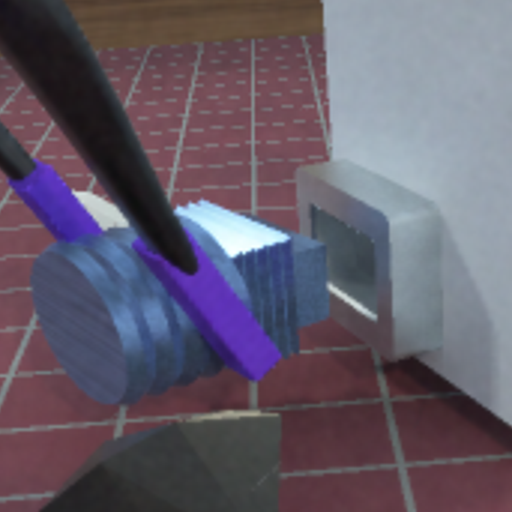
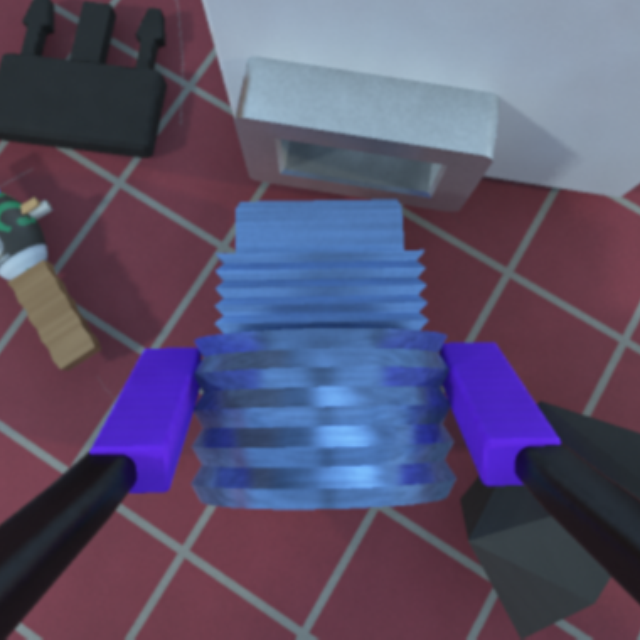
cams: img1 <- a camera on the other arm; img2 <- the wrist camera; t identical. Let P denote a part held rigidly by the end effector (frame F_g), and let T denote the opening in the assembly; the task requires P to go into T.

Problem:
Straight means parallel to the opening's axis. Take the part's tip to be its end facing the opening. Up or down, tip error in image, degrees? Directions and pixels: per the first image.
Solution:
Up 3.8°

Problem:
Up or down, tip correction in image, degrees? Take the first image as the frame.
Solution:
Down 3.8°

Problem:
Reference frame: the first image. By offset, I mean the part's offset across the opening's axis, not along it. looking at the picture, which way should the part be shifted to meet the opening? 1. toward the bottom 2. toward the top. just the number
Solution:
1

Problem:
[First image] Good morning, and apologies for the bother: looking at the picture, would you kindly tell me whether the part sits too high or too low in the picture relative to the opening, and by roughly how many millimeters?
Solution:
Too high, by 2 mm

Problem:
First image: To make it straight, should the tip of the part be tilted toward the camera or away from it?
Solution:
The tip should be tilted 10.0° toward the camera.

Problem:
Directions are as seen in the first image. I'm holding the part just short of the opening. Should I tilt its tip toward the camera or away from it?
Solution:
Toward the camera.

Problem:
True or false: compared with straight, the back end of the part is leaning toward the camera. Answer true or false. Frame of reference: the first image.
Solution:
true

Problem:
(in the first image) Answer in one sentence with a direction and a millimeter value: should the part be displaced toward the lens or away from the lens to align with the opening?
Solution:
It should be displaced 5 mm toward the lens.

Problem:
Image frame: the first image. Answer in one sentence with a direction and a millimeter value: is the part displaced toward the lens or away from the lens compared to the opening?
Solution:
It is displaced 5 mm away from the lens.

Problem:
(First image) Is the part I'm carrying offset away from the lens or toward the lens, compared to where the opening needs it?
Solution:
It's offset away from the lens.
